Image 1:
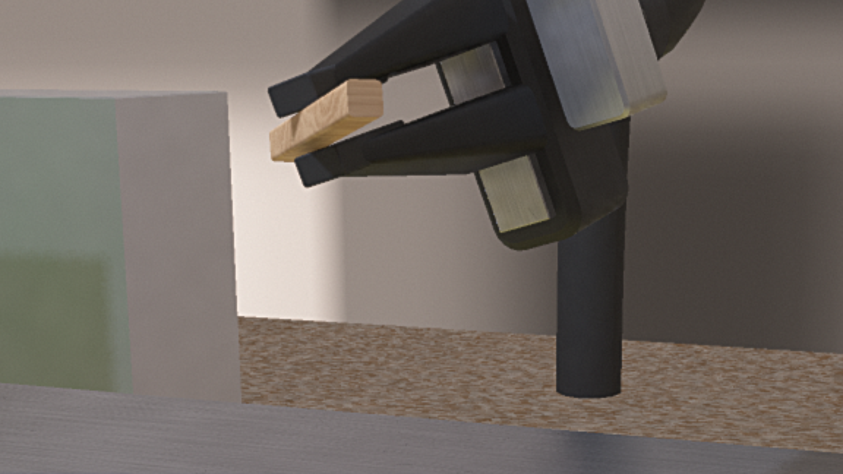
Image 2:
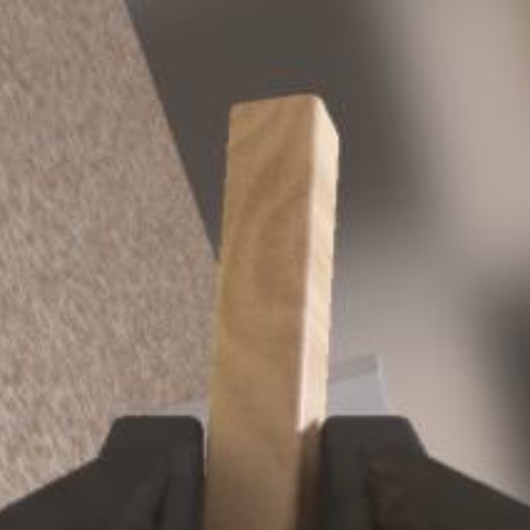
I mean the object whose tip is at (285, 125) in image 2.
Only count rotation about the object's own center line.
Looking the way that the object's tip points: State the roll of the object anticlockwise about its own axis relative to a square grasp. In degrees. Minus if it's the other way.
+19
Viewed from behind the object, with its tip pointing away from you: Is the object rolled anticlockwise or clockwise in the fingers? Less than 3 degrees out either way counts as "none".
Anticlockwise
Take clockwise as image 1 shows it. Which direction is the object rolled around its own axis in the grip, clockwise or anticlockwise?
Clockwise
